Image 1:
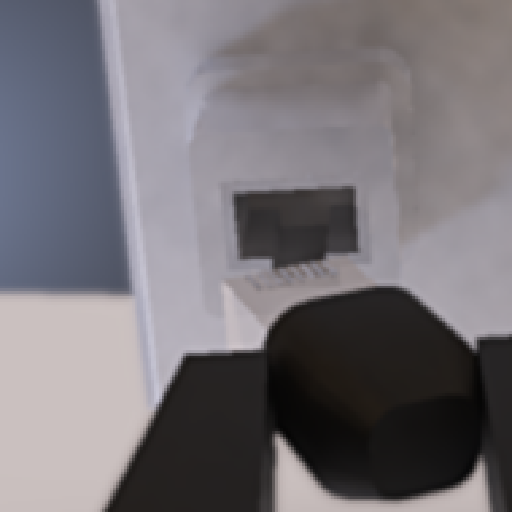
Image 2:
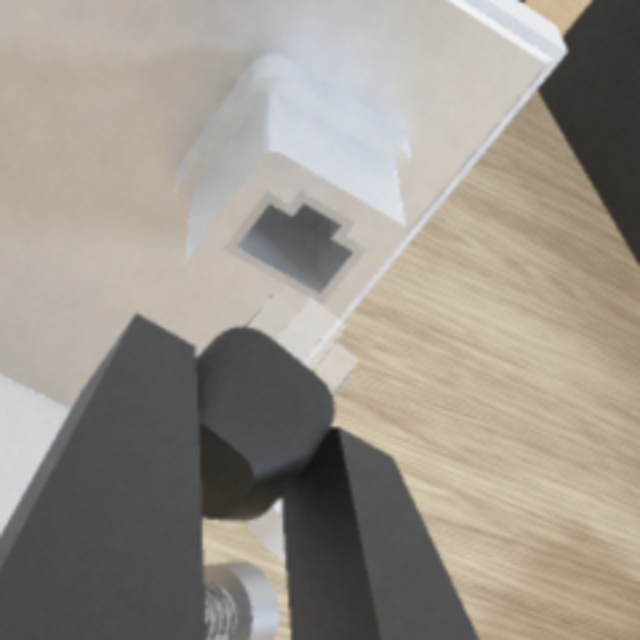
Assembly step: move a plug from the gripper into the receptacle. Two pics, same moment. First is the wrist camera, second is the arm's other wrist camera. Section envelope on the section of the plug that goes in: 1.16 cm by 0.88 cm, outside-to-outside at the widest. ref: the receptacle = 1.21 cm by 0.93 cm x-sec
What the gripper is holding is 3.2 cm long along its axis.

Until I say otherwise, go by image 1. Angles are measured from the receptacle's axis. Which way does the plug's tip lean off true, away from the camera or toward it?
Away

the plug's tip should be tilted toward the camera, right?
yes

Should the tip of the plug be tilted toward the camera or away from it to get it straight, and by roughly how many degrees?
Toward the camera, 3.7°

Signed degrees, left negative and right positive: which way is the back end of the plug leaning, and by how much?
+21.5°

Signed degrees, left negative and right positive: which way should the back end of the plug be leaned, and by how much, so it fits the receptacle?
-21.5°

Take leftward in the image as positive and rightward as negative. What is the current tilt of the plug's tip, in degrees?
21.5°
